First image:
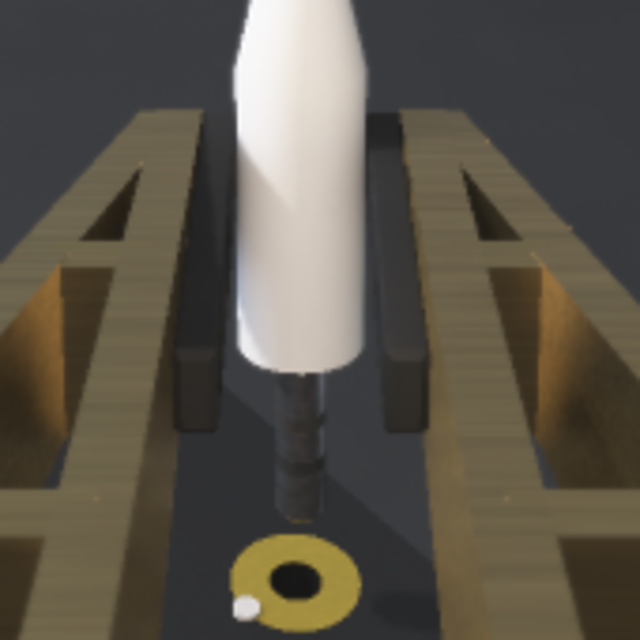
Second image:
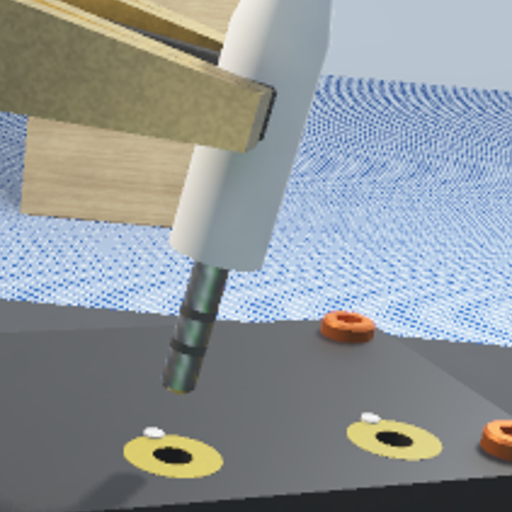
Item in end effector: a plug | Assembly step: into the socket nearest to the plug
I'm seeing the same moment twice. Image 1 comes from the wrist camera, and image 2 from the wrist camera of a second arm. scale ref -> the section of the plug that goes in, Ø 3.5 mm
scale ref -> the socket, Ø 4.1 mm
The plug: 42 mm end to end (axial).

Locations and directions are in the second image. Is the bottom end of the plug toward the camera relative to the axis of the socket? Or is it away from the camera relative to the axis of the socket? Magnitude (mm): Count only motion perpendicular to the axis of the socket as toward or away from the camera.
0 mm
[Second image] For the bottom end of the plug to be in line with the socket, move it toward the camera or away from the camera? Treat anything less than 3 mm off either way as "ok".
ok
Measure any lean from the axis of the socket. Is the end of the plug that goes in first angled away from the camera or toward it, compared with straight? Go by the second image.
toward
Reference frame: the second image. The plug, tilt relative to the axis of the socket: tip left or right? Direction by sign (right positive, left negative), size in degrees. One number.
-8.6
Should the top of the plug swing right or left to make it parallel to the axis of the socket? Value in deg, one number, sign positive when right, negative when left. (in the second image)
-8.6
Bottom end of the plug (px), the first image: [301, 512]
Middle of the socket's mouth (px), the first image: [295, 581]
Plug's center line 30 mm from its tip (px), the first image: [301, 134]
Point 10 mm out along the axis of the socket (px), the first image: [304, 475]
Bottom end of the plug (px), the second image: [175, 388]
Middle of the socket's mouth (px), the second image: [172, 456]
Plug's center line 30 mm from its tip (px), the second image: [264, 86]
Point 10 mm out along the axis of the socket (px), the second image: [184, 362]
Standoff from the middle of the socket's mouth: 7 mm
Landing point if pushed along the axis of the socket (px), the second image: [167, 454]
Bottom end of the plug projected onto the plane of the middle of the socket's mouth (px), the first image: [295, 587]
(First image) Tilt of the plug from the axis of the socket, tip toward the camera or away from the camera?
Toward
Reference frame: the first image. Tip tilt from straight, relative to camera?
7.8° toward the camera.
